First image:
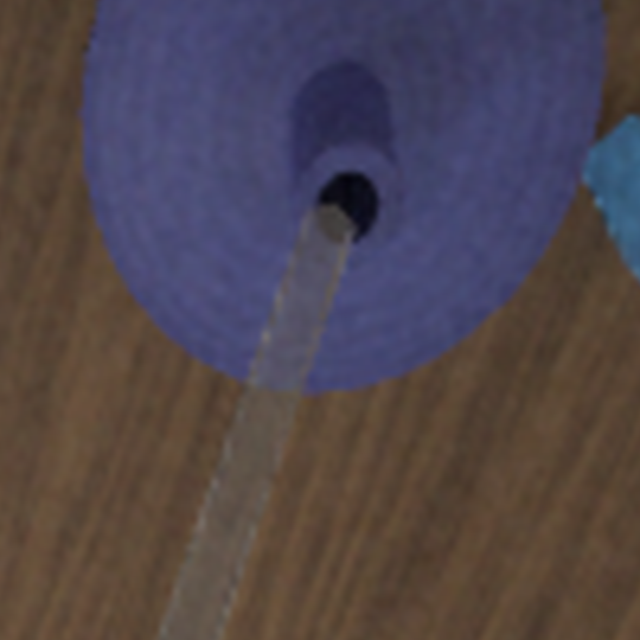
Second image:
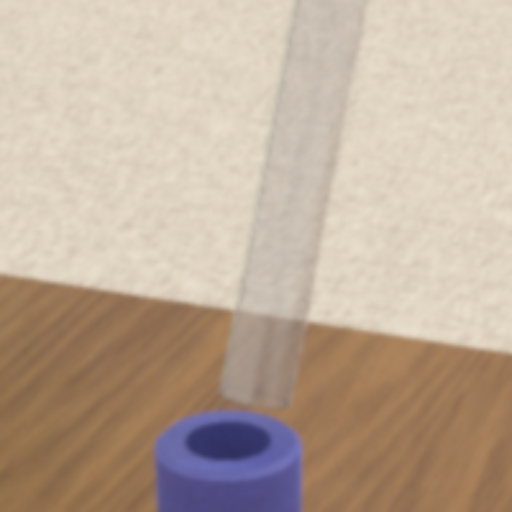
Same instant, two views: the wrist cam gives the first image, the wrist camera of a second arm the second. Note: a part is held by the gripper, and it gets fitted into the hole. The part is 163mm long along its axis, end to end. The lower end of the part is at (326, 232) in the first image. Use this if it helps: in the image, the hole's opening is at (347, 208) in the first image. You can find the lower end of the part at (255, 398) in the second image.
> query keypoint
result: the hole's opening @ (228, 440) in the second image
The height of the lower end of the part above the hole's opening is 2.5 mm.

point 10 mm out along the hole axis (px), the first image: (350, 240)
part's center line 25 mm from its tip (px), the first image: (269, 402)
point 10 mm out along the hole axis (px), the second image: (225, 298)
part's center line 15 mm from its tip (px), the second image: (299, 169)
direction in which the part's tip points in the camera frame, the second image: [-0.20, 0.96, 0.20]
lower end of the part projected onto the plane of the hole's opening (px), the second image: (255, 433)
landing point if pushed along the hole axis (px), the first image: (326, 224)
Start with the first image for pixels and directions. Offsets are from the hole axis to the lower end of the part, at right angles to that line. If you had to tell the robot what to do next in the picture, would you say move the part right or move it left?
I'd say move it right.
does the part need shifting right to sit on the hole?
yes
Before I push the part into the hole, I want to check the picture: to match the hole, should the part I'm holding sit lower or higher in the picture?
higher
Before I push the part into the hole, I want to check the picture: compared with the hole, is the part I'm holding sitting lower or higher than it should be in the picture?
lower
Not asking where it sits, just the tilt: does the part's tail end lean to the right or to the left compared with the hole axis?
left
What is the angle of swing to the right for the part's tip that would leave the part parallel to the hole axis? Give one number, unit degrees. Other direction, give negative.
-10
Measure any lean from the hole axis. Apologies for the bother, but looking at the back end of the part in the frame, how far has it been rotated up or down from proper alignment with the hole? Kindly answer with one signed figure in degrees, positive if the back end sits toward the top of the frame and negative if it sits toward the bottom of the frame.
-15°
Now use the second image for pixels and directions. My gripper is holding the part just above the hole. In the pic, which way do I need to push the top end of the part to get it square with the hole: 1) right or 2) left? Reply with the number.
2
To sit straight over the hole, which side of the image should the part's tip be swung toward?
Right
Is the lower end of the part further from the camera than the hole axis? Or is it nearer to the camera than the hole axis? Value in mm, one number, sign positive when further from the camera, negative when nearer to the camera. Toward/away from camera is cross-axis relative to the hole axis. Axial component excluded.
+1
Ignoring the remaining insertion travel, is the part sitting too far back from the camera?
Yes.
